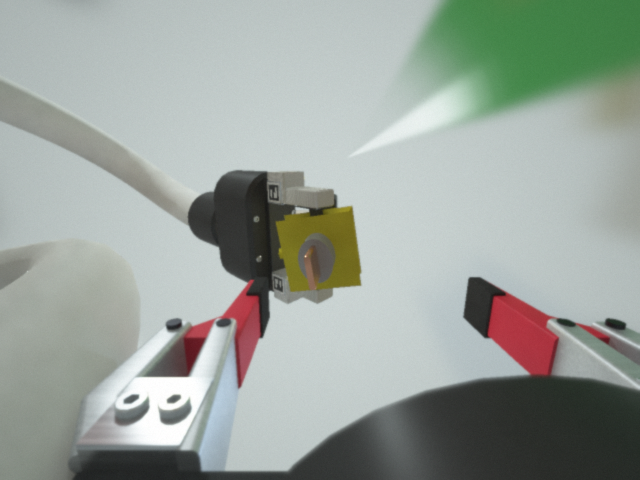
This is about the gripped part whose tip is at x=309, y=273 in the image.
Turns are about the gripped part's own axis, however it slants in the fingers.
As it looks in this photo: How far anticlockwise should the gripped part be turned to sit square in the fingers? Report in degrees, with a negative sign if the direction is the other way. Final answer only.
-9
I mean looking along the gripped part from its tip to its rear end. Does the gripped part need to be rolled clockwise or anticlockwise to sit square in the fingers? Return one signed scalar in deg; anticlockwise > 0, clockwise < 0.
-9
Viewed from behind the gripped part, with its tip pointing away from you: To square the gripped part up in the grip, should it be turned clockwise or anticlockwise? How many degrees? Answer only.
anticlockwise, 9°
